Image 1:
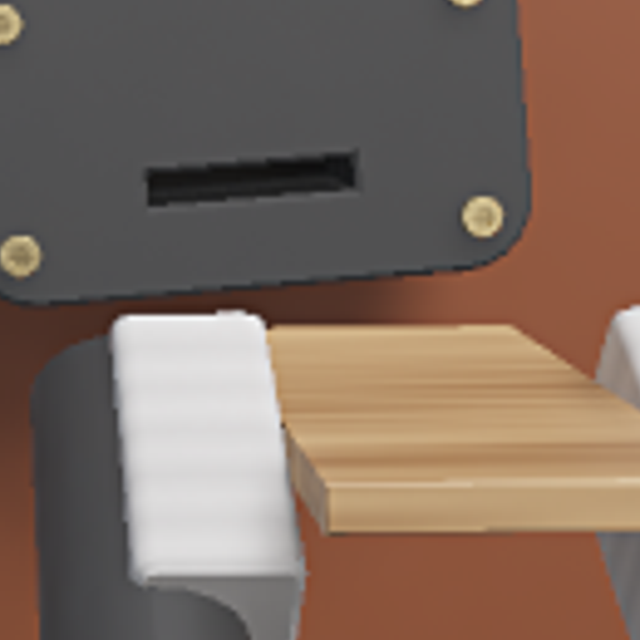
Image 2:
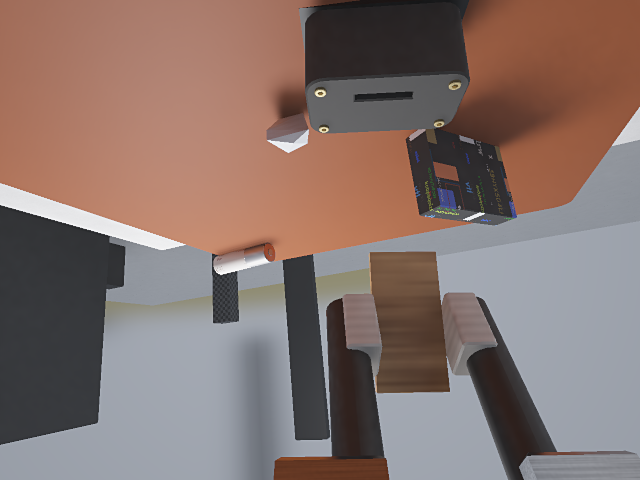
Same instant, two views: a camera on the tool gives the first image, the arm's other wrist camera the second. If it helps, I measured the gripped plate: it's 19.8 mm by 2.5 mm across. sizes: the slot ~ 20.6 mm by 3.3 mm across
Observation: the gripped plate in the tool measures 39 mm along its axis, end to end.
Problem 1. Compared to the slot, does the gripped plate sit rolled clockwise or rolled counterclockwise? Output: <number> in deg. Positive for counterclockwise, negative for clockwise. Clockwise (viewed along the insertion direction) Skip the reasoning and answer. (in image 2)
-4.2

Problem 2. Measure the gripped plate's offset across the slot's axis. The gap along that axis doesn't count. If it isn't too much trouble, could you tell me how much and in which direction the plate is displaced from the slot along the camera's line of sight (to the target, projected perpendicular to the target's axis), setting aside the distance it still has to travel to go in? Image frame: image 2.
4.4 mm toward the camera

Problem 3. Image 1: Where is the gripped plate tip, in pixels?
(363, 345)

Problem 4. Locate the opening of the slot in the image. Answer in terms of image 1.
(251, 182)

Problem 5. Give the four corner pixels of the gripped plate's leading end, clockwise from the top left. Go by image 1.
(218, 328), (508, 324), (508, 361), (218, 365)

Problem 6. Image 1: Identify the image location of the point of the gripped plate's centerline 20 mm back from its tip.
(434, 413)

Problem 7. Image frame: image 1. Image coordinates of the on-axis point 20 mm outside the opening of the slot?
(284, 207)

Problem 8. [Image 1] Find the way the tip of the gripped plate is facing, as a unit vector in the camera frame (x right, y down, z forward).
[-0.01, -0.04, 1.00]

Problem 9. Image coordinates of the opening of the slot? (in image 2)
(383, 96)

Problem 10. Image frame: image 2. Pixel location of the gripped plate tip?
(401, 252)

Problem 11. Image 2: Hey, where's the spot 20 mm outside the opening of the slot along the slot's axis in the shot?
(387, 146)

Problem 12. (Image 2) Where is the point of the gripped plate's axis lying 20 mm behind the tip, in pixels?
(407, 320)

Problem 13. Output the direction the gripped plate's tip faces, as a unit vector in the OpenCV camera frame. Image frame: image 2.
[-0.01, -0.96, 0.28]

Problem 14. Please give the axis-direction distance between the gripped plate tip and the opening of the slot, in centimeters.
5.86

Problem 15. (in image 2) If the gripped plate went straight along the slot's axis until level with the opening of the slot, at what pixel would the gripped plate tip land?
(389, 88)

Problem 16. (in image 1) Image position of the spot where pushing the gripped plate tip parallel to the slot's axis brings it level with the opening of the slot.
(241, 229)

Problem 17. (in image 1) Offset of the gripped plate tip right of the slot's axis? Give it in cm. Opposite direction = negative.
-0.10

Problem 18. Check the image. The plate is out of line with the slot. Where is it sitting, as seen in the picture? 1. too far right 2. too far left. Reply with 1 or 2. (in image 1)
2
